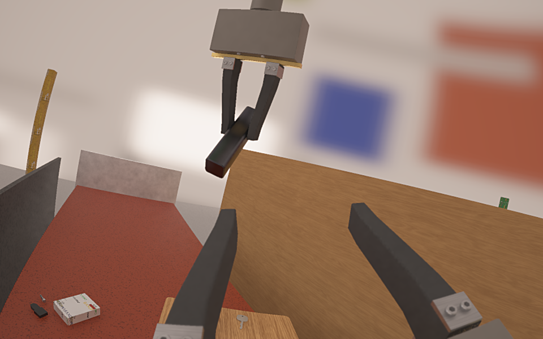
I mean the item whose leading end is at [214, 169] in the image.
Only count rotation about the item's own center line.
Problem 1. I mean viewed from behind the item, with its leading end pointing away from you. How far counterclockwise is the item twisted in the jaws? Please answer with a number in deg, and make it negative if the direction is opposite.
14.9
